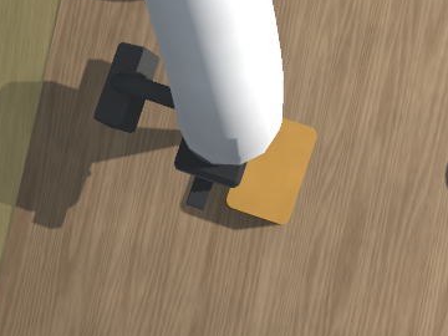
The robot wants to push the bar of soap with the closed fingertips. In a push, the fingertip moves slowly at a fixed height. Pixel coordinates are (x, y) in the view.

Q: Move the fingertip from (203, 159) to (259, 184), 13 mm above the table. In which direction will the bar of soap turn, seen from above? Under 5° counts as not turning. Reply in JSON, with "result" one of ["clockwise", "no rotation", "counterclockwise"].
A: {"result": "counterclockwise"}
